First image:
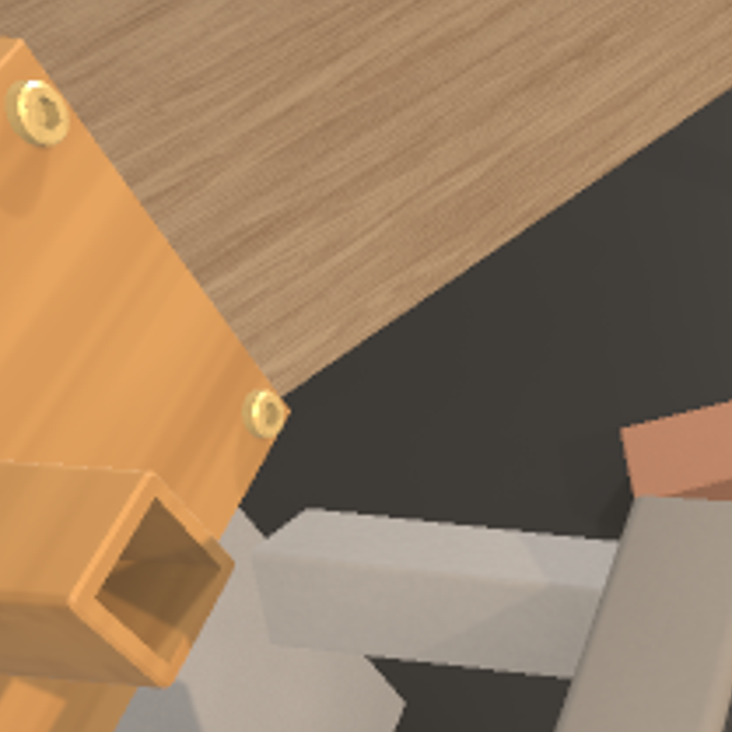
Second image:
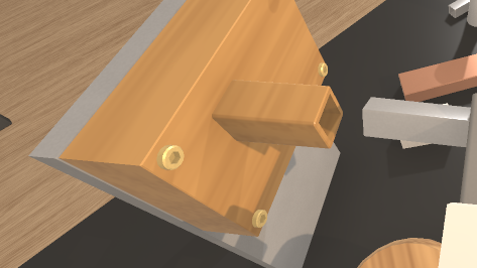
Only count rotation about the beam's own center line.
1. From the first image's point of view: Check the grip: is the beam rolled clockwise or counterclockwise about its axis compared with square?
Clockwise
